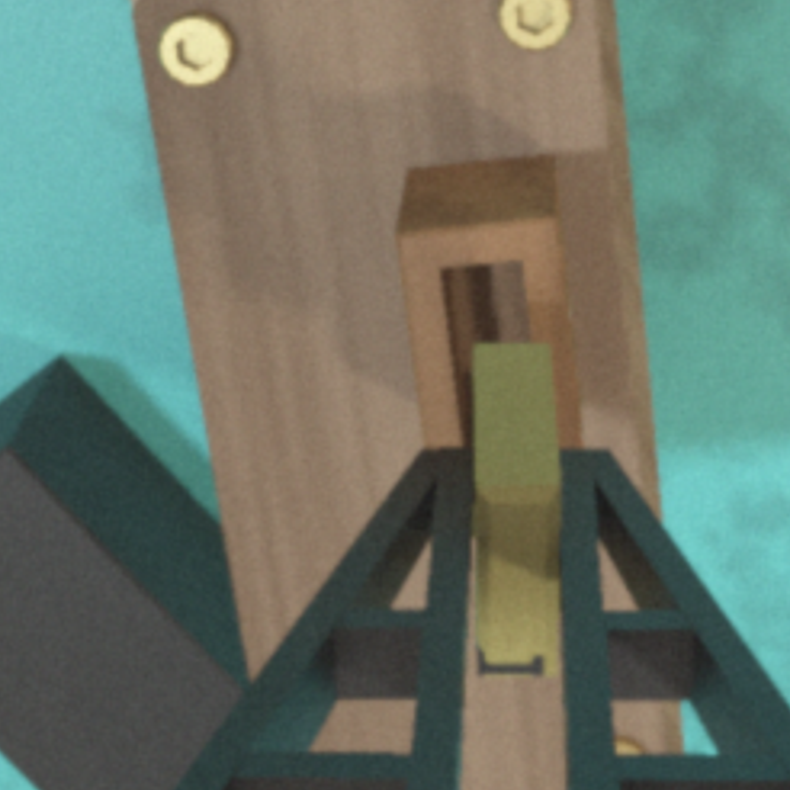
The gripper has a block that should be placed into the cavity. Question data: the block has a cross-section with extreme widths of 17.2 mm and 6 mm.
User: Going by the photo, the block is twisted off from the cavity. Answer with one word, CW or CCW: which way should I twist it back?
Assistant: CCW
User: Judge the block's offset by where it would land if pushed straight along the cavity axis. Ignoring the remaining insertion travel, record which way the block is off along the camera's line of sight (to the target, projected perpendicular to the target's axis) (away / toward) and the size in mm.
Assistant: Away, 2.7 mm
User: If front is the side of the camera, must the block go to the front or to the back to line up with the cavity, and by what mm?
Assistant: To the front, 2.7 mm.
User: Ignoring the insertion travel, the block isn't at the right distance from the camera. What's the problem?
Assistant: It's too far from the camera.
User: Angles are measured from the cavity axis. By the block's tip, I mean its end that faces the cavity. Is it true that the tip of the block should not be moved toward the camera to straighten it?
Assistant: Yes
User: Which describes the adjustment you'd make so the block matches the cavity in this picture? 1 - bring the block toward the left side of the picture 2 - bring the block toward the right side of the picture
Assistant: 1
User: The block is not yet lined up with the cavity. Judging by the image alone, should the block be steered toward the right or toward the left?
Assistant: Toward the left
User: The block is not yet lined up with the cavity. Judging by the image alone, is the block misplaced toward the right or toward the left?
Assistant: Toward the right
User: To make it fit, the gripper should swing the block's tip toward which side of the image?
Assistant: Right
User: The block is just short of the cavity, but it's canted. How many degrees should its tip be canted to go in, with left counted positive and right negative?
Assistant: -2°
